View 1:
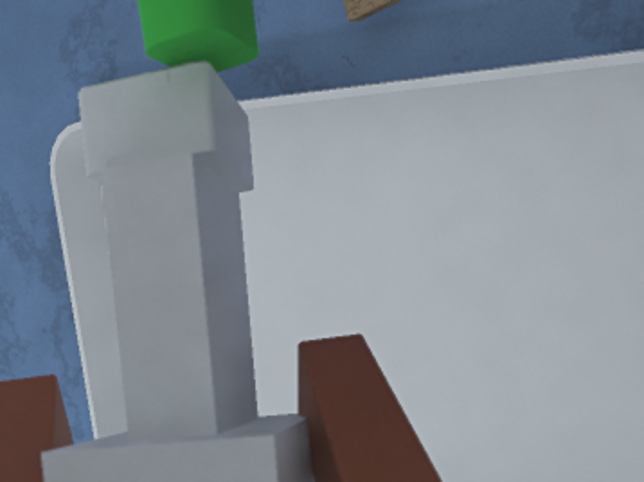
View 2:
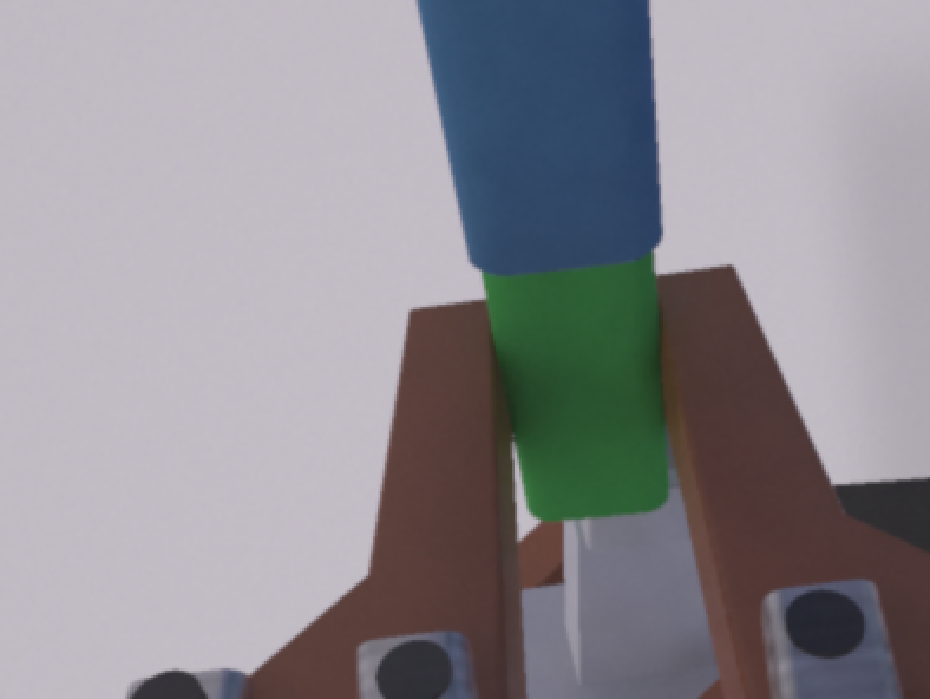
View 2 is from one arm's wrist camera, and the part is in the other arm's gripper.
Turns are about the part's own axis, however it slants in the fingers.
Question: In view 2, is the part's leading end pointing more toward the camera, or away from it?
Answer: toward
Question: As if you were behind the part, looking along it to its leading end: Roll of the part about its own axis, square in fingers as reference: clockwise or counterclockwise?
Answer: counterclockwise
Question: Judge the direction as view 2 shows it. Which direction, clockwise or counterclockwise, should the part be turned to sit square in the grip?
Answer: counterclockwise
